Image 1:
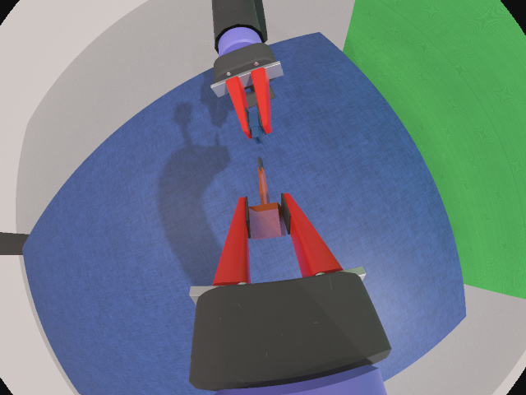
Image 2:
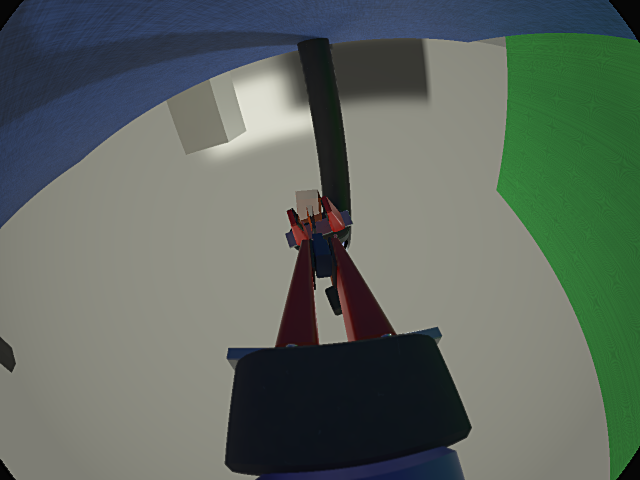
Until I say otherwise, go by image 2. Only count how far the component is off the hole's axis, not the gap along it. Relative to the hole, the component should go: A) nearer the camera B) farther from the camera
A

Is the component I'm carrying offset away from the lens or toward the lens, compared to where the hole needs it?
It's offset away from the lens.

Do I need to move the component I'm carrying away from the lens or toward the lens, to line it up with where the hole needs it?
I need to move it toward the lens.
